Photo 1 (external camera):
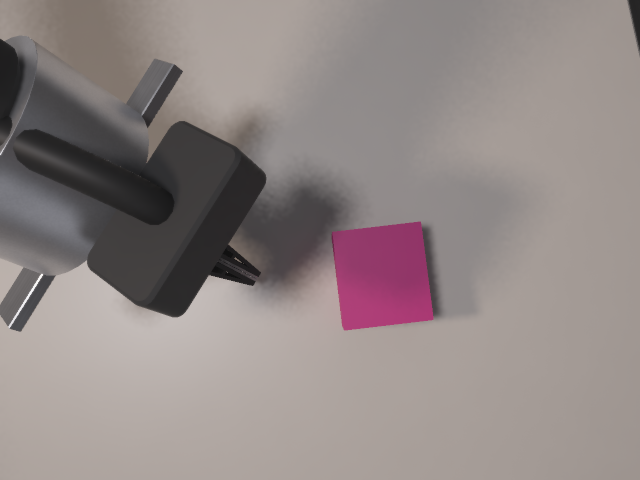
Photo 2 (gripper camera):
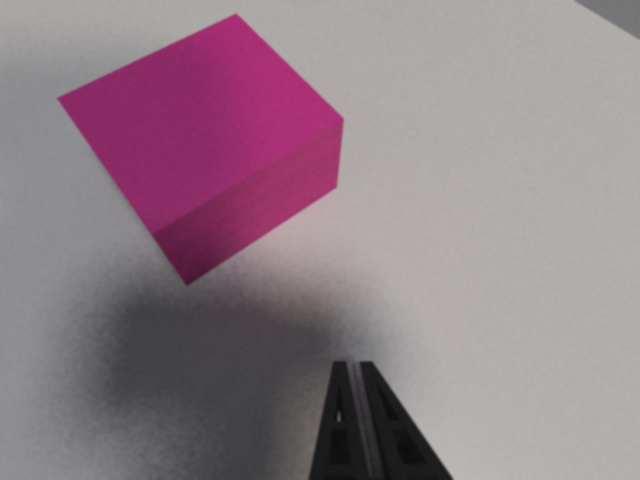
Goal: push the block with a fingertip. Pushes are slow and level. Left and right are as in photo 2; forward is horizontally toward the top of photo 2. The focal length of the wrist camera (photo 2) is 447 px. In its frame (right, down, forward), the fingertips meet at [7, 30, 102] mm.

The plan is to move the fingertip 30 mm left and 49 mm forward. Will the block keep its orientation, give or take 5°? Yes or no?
Yes
